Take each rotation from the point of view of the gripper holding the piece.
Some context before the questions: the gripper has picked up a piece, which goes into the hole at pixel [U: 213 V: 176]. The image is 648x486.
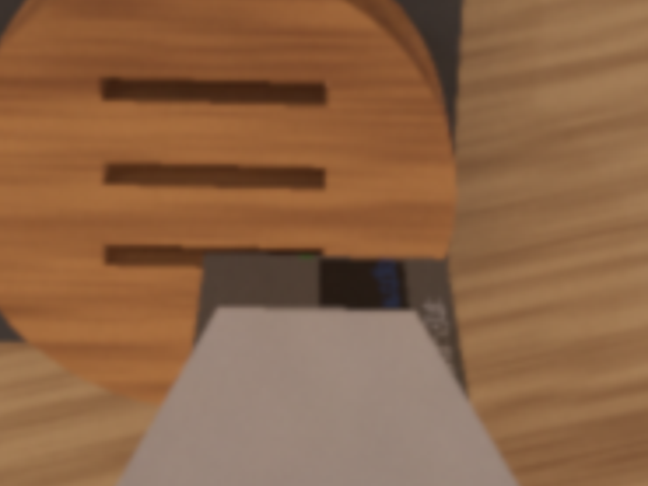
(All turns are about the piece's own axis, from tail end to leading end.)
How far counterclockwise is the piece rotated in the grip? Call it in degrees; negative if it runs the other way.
0.0
